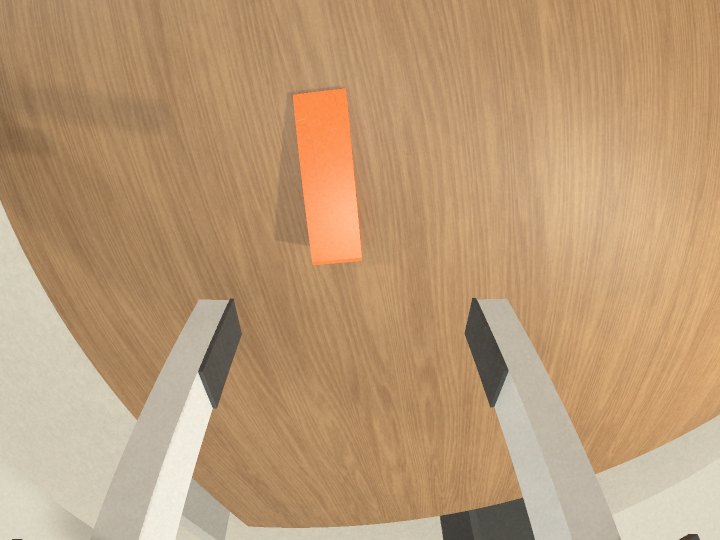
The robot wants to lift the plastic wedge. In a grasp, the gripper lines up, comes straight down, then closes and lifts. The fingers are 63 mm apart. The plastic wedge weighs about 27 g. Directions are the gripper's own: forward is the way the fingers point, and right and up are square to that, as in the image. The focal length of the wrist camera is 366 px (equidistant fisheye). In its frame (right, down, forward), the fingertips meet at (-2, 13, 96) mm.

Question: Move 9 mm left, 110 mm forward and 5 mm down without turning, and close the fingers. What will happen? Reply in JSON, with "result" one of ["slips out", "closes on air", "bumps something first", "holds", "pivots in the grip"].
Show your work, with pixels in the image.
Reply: Open fingertips: (279, 197) and (395, 196)
Their height above the table: 5 mm
Way in: clear.
The fingers overlap it by 11 mm from their tips.
Width at the pads: 27 mm
Once gripped, the pads press on it about 5° from head-on.
Weight: about 27 g
Center of mass: (331, 196), 1 mm horizontally from the middle of where it's gripped
The pads can hold that.
Answer: {"result": "holds"}
